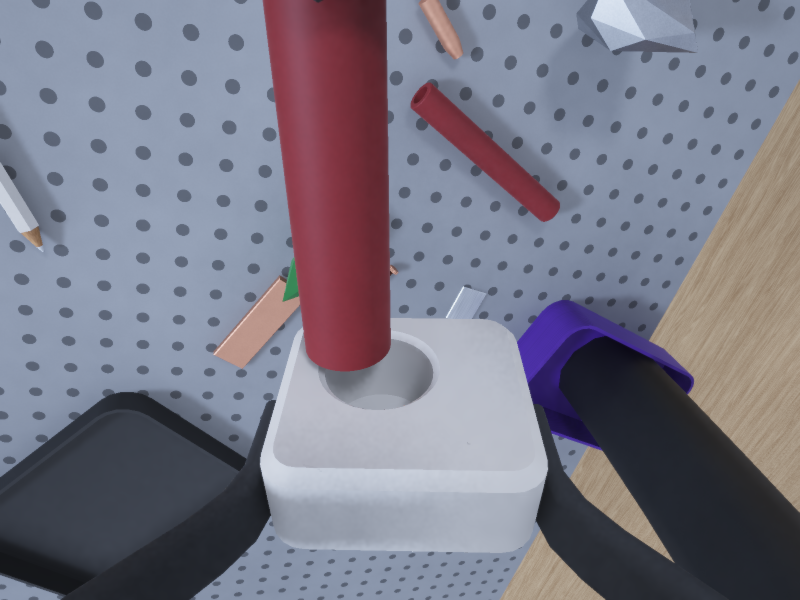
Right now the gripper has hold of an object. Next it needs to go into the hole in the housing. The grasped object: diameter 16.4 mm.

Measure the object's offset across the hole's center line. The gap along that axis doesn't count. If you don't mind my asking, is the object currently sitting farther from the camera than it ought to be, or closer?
farther
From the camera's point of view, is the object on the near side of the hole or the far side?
The far side.
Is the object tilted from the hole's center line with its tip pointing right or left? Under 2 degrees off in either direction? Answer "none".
none
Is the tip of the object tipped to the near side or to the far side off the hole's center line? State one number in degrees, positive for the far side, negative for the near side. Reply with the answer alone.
-1
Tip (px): (348, 343)
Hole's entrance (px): (379, 366)
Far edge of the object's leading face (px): (348, 319)
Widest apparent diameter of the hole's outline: 109 px
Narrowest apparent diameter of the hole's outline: 71 px
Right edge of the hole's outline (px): (433, 363)
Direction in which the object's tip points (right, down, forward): [0.00, 0.83, 0.56]
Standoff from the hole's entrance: 2 mm
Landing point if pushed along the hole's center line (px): (348, 352)
